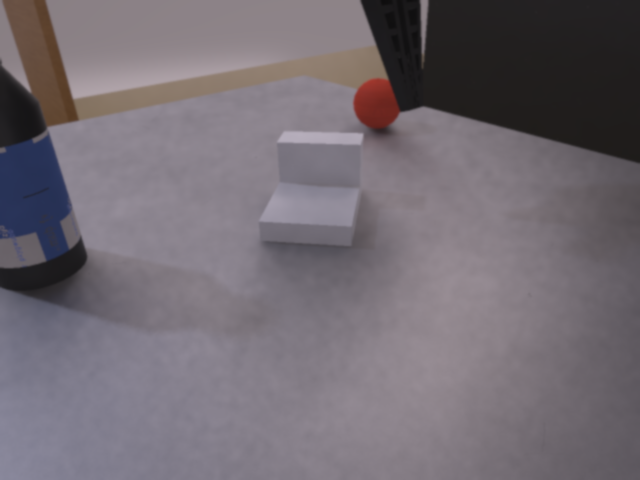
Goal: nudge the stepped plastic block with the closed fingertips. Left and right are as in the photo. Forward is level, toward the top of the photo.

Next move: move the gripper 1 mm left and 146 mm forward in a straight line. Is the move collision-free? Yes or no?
Yes
